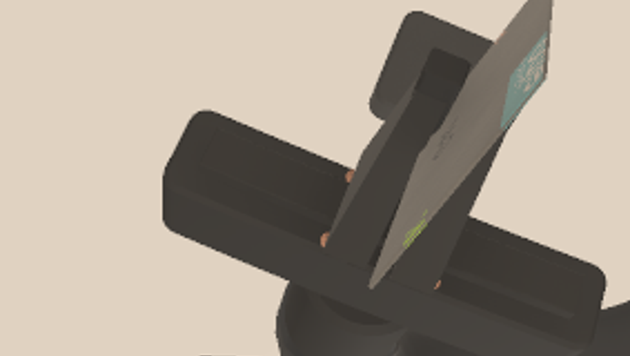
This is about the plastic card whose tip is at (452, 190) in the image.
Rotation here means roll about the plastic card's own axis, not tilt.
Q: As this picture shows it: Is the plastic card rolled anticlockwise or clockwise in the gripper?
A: Clockwise

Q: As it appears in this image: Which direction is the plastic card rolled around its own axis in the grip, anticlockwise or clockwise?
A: Clockwise

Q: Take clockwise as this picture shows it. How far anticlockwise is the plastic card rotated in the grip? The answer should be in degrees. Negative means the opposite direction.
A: -13

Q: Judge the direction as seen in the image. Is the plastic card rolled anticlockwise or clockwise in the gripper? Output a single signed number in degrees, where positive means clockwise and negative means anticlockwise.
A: 13
